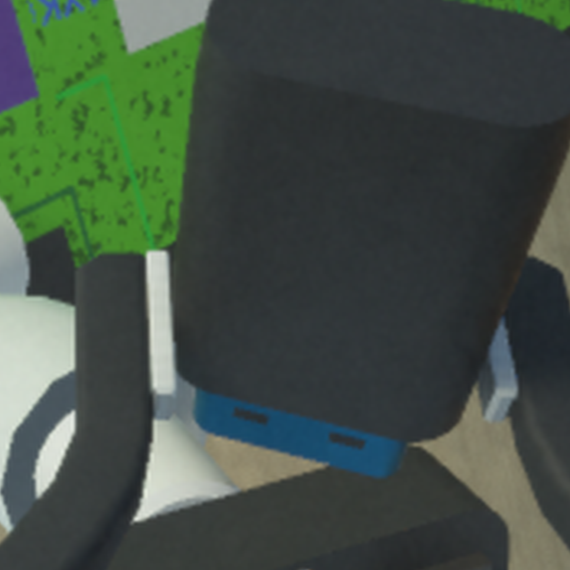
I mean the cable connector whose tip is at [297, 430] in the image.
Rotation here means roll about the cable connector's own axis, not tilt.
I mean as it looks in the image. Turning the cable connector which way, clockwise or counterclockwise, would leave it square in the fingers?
counterclockwise
